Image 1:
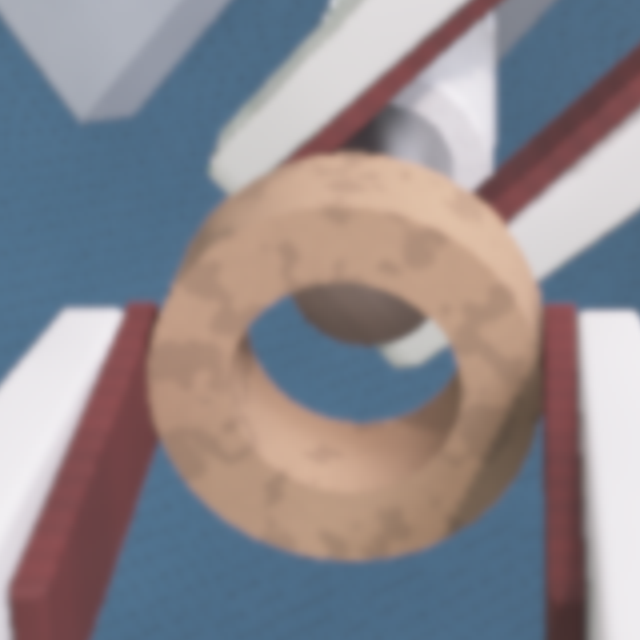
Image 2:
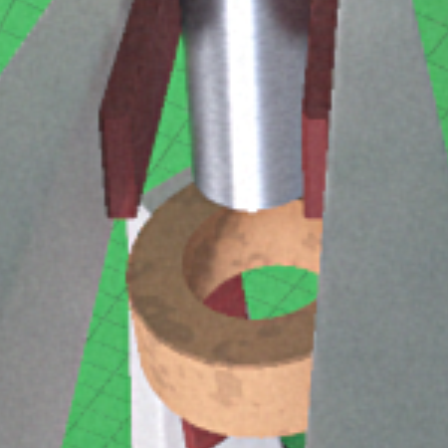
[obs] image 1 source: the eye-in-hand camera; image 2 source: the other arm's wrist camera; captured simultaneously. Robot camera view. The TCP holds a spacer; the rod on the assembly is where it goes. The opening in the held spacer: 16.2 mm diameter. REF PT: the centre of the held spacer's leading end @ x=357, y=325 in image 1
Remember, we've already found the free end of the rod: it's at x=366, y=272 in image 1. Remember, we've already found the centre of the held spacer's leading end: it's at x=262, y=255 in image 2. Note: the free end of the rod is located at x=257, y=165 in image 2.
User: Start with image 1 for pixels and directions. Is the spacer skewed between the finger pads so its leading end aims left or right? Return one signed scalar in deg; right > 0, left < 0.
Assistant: 0
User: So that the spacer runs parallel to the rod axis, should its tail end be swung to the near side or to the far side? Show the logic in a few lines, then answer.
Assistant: If it were straight, the spacer would be seen about 22° from end-on
It's seen about 26° from end-on
Its tail end leans 26 - 22 = 4° to the far side, so its leading end points to the near side
=> near side
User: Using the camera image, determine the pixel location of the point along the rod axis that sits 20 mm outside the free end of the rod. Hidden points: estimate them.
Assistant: x=348, y=370
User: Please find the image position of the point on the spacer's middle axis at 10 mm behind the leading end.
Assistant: x=345, y=388
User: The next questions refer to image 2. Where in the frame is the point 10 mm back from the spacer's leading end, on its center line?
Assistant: x=270, y=324
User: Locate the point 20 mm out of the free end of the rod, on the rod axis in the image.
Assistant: x=264, y=319
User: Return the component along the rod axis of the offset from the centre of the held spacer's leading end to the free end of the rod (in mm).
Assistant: 11.4
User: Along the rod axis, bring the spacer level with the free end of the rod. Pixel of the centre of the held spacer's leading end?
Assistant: x=258, y=165
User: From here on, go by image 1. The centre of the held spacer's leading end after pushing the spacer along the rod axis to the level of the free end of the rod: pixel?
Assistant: x=367, y=273
